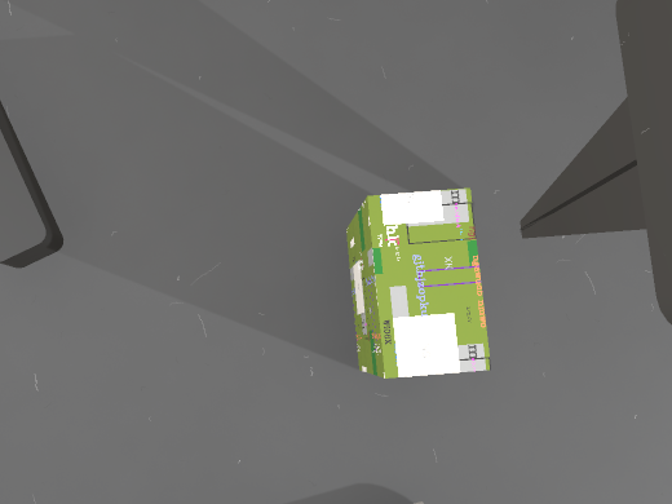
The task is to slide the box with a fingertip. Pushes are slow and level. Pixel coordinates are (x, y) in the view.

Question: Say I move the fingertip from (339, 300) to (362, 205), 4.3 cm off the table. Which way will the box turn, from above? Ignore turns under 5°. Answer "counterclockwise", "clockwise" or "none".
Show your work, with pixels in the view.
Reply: In the view, it goes mostly up.
The center of mass is at (408, 289). Projected to the push's height, it's at (412, 287).
The push's line passes left of the center of mass.
Pushing up, left of the center of mass, turns it clockwise.
Answer: clockwise
